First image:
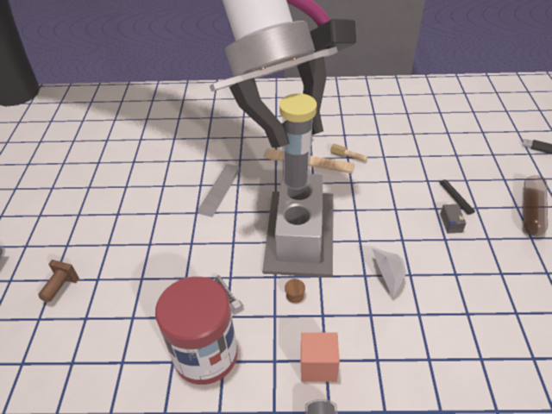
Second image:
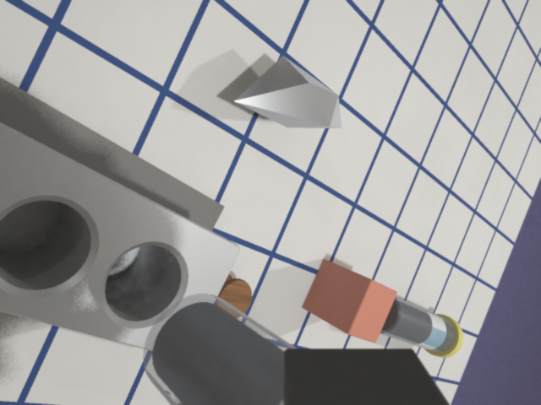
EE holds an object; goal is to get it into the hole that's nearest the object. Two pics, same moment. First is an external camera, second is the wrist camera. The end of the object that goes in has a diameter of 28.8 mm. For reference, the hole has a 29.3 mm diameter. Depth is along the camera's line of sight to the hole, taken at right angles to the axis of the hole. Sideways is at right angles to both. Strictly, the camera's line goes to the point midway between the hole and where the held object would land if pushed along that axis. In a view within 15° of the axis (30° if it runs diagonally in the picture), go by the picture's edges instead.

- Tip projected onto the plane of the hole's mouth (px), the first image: [295, 210]
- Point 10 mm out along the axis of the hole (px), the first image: [297, 208]
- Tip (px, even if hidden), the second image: [190, 341]
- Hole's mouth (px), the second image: [147, 285]
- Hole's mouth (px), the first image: [297, 214]
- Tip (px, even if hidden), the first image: [295, 181]

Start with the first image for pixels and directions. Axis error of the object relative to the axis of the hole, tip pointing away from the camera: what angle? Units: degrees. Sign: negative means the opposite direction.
-1
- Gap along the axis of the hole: 45.3 mm

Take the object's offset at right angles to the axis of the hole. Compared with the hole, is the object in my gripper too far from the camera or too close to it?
It's too far from the camera.

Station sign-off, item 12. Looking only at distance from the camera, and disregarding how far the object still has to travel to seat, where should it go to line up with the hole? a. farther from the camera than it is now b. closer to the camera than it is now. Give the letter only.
b
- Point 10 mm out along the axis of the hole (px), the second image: [158, 295]
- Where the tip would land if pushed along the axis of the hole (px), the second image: [130, 285]
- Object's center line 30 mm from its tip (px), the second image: [252, 396]
